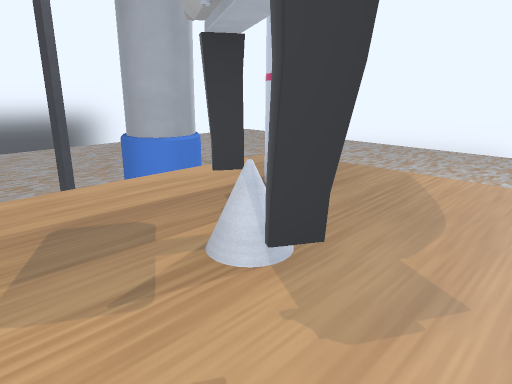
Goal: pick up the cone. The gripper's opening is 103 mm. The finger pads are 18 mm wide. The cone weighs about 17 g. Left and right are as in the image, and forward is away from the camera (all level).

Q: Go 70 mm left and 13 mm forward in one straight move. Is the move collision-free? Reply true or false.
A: true
